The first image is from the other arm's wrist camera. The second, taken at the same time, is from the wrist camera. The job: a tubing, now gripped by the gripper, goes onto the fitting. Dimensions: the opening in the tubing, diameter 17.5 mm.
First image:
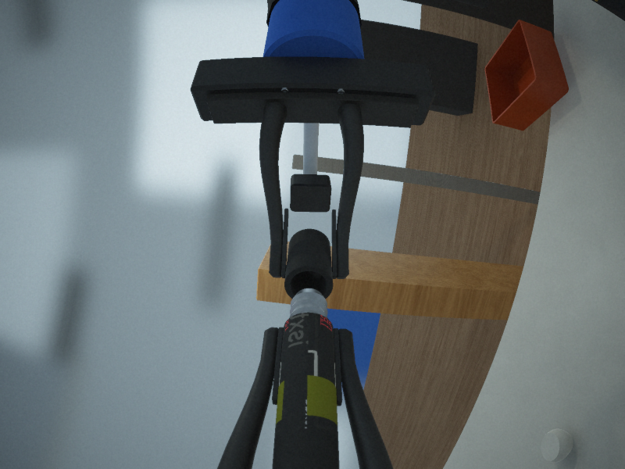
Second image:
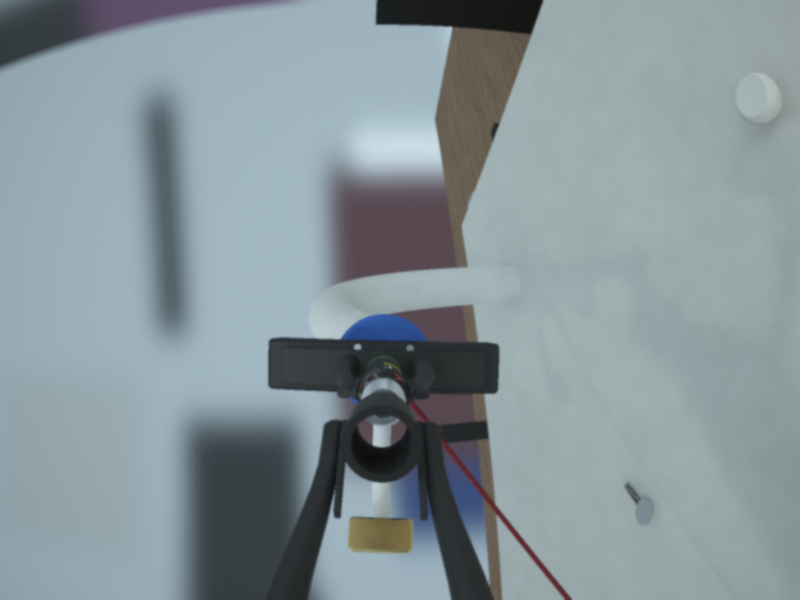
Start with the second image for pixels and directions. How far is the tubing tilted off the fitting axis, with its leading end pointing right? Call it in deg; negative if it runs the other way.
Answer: 0
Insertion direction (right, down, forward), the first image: [-0.01, 0.54, -0.84]
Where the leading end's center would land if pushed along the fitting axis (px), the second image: [382, 421]

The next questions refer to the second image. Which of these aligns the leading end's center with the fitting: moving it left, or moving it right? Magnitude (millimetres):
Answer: Right, 0.4 mm
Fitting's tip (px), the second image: [383, 406]
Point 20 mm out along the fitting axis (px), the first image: [309, 272]
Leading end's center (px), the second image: [382, 423]
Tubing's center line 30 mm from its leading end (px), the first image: [309, 251]
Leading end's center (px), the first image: [308, 286]
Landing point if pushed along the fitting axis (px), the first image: [308, 290]
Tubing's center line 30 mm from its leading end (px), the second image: [381, 441]
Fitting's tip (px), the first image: [309, 298]

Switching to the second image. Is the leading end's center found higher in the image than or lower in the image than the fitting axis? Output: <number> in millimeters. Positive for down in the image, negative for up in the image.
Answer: 5.6

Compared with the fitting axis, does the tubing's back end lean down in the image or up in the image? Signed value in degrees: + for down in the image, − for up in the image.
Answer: -3
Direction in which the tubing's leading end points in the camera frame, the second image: [-0.04, 0.10, 0.99]
